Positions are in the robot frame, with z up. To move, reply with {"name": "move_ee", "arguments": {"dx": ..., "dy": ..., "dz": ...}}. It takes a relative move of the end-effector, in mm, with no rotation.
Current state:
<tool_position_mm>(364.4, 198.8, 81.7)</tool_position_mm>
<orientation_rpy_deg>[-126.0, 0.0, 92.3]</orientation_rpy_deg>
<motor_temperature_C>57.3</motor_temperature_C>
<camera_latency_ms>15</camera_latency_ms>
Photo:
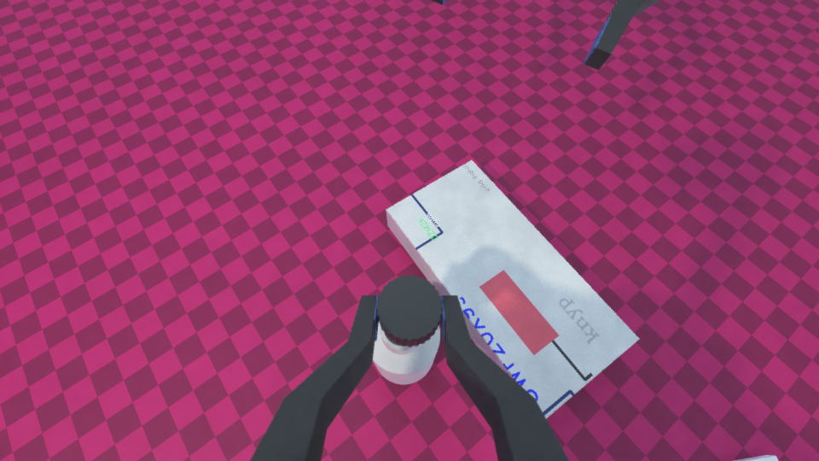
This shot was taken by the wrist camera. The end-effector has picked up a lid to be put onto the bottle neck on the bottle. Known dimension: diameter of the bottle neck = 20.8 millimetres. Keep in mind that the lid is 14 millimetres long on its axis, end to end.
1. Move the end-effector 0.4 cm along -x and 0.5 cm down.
{"name": "move_ee", "arguments": {"dx": -4.0, "dy": 0.0, "dz": -5.0}}
